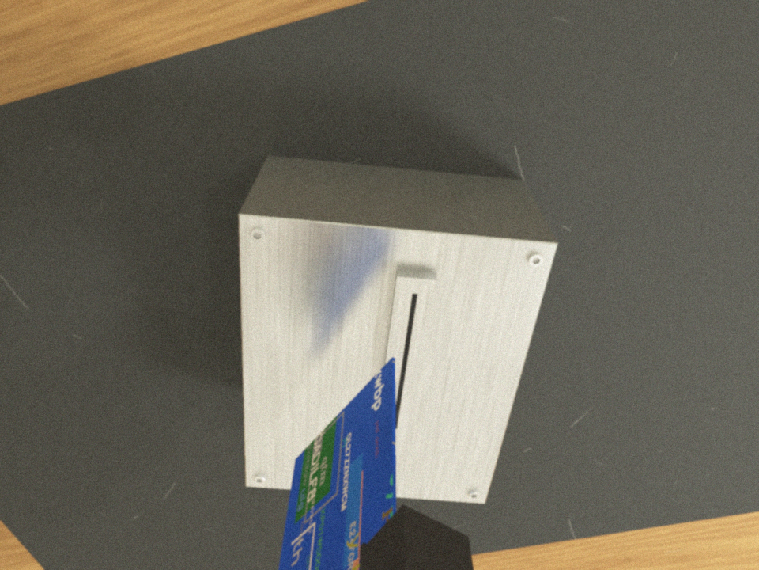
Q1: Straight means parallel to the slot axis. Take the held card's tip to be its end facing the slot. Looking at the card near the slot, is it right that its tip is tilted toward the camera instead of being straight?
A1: Yes
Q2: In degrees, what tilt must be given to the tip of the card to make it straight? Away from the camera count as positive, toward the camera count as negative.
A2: +7.4°
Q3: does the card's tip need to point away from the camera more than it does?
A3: yes
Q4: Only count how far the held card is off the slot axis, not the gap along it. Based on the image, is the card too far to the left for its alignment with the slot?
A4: Yes
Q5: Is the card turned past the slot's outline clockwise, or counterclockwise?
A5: clockwise
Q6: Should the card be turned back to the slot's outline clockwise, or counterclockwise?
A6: counterclockwise
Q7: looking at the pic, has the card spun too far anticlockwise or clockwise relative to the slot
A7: clockwise
